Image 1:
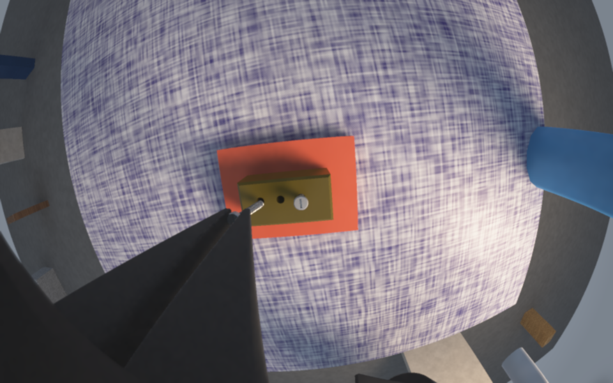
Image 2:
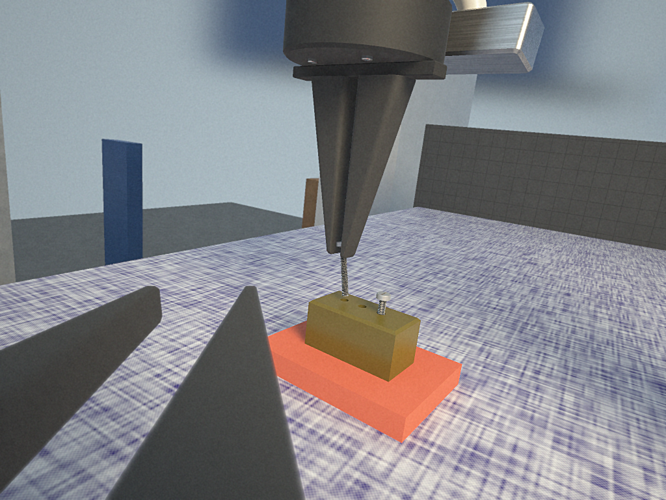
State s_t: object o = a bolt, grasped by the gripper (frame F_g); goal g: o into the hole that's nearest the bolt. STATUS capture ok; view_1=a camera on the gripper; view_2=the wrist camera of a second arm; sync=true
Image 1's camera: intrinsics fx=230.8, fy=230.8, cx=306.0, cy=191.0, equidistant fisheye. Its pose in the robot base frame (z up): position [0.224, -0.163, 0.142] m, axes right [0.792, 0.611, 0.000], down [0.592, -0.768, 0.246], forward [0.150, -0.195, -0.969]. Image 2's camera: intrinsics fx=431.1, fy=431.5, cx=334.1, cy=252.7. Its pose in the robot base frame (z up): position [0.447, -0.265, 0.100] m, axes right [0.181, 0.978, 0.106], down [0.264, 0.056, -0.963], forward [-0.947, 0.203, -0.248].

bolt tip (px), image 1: (260, 203)
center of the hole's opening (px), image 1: (260, 201)
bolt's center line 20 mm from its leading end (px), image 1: (243, 214)
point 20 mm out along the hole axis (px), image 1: (252, 212)
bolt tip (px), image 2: (345, 295)
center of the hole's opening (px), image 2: (344, 300)
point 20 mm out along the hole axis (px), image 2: (348, 265)
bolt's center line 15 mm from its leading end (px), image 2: (344, 268)
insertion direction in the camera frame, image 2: [-0.11, 0.96, 0.25]
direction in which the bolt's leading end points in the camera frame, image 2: [0.05, 1.00, 0.07]
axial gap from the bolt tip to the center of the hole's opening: 2.9 mm
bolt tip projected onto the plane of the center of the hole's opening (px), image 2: (344, 300)
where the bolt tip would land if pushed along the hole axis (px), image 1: (261, 202)

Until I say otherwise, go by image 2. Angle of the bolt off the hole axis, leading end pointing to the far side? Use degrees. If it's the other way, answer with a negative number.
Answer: -9.8

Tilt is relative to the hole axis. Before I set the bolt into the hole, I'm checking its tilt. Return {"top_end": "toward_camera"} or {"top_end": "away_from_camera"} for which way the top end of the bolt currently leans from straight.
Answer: {"top_end": "away_from_camera"}

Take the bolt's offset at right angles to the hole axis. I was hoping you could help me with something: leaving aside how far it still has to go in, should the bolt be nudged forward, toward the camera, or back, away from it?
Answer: back

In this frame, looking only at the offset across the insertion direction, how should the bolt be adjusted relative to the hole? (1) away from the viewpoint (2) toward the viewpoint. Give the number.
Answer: 1

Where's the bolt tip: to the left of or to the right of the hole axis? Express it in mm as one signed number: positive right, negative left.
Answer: 0.2

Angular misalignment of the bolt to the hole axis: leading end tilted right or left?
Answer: right
